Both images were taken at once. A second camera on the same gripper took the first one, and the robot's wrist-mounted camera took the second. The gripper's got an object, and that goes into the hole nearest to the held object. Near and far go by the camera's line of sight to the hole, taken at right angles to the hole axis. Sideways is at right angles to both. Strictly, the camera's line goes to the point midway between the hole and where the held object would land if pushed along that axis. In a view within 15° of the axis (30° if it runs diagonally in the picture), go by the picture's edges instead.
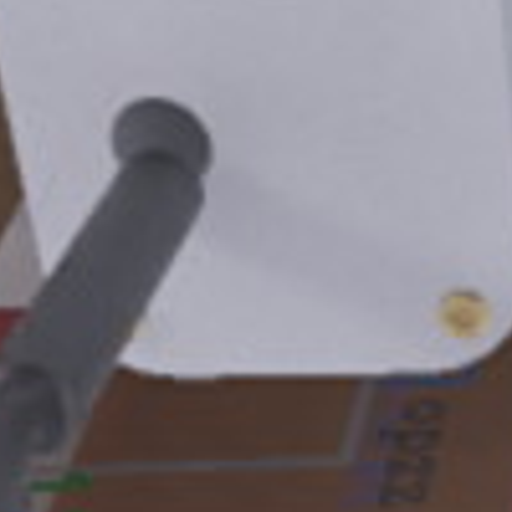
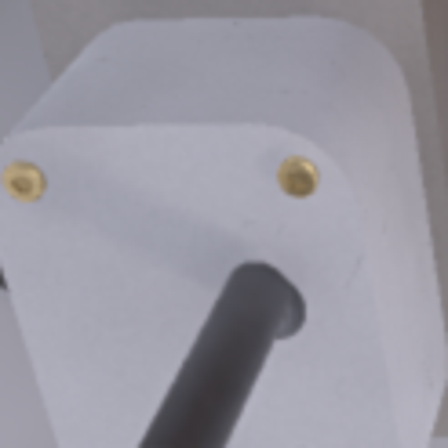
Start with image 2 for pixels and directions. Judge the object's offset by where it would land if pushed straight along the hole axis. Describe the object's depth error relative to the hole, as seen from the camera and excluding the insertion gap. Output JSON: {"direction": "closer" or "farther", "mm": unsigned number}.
{"direction": "closer", "mm": 2.5}
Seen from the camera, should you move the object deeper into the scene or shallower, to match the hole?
Deeper
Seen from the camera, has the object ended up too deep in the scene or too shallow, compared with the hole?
Too shallow
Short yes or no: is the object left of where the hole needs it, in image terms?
Yes
